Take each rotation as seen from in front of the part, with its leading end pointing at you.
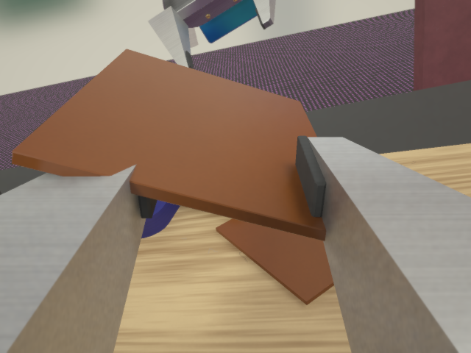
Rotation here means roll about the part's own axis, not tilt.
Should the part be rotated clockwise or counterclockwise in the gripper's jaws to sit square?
Clockwise
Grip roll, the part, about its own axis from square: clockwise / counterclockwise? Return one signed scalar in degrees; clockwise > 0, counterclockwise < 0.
-17
